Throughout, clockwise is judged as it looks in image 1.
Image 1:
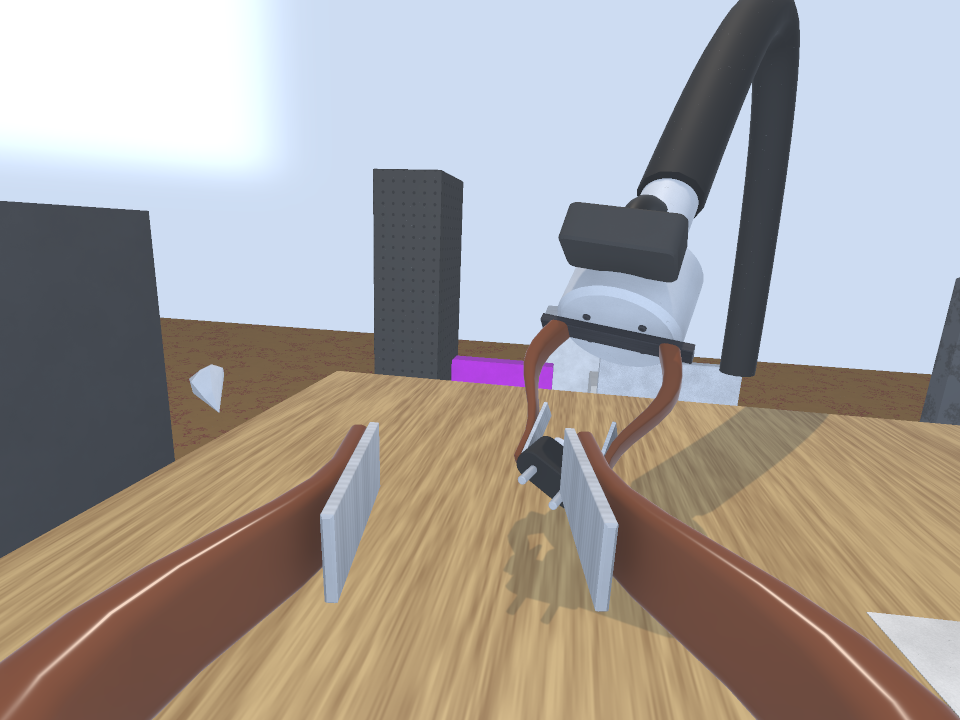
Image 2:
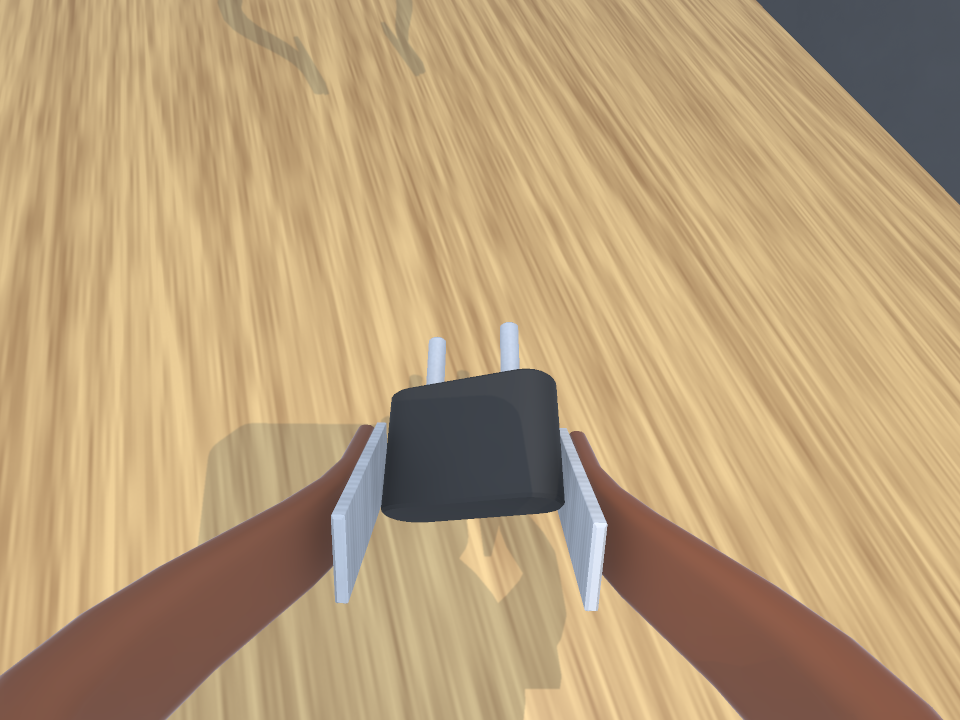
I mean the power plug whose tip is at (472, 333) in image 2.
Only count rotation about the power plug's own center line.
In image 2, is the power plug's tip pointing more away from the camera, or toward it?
Away
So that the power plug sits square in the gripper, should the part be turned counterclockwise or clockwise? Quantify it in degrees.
22° counterclockwise
